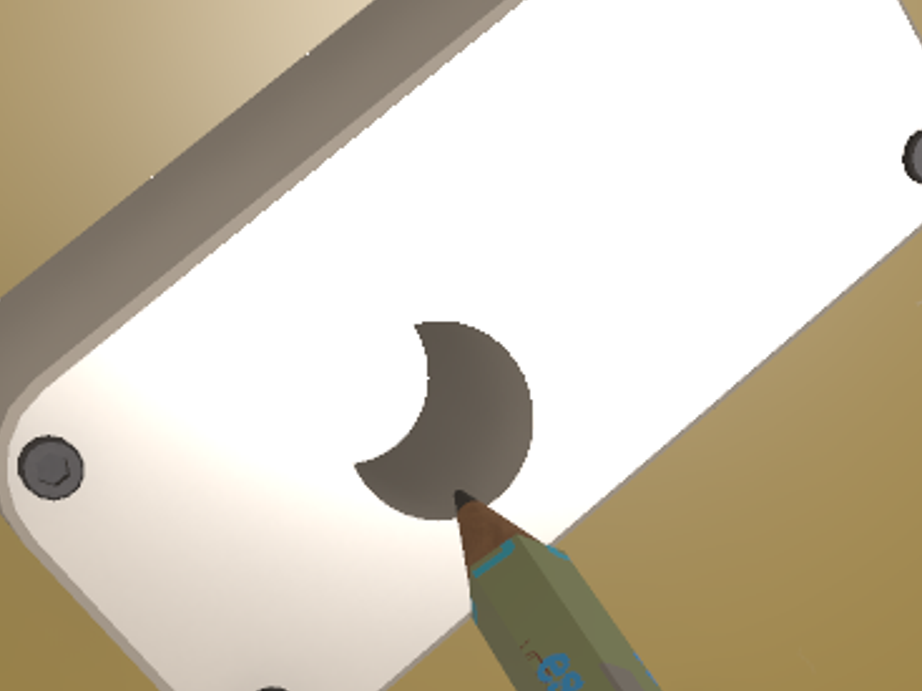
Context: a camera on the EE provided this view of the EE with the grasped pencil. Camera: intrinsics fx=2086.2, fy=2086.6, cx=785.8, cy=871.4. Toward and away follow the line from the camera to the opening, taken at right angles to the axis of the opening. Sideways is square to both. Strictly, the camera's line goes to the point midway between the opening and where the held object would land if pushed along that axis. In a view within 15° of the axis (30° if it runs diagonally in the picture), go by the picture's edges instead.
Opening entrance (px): (440, 422)
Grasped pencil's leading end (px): (458, 494)
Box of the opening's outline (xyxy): [343, 320, 533, 520]
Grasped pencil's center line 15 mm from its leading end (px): (519, 587)
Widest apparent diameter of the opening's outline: 200 px
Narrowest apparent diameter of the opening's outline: 189 px
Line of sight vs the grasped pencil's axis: 33.0°
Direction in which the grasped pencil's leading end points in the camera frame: [-0.41, -0.59, 0.69]
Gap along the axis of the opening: 9.3 mm
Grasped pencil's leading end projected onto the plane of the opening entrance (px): (422, 474)
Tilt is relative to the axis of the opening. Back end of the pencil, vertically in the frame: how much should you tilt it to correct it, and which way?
15.5°, up
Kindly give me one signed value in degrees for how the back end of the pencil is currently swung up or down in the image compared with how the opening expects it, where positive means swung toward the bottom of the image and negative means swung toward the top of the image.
+15.5°
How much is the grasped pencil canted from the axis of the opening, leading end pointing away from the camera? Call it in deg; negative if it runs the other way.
-7.5
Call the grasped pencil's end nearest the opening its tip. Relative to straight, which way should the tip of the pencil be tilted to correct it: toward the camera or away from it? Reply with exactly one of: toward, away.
away
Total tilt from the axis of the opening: 17.2°
